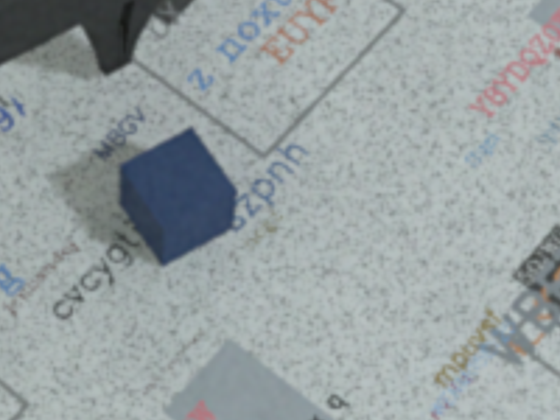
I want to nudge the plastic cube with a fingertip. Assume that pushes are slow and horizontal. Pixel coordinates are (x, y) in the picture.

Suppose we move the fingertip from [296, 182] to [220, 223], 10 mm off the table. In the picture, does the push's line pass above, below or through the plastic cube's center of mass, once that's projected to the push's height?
Below it

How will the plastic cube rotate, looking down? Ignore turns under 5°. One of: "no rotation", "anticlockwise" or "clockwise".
clockwise
